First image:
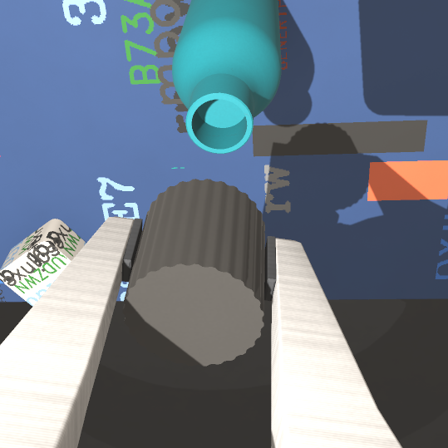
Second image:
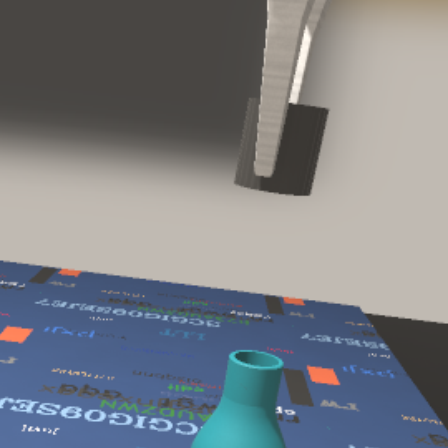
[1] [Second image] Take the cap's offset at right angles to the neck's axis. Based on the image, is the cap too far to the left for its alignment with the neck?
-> Yes
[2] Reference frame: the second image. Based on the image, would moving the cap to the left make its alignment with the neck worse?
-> Yes
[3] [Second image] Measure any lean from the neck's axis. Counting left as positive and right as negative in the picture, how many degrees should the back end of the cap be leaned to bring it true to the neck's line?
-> 2°
